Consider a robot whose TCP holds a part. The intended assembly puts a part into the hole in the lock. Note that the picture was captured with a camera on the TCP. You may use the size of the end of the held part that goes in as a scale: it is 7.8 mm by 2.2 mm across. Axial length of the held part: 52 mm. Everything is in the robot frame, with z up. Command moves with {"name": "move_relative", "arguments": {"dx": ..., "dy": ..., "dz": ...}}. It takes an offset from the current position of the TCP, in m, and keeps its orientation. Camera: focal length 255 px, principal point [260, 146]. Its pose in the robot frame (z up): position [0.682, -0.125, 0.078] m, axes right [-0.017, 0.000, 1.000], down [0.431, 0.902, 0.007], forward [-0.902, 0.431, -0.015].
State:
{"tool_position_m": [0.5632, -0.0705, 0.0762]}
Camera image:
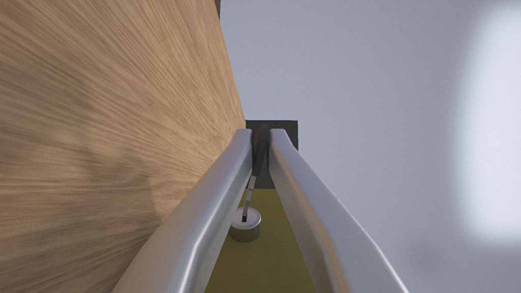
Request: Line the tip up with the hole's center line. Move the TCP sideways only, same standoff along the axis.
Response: {"name": "move_relative", "arguments": {"dx": -0.0006, "dy": 0.0000, "dz": 0.0000}}
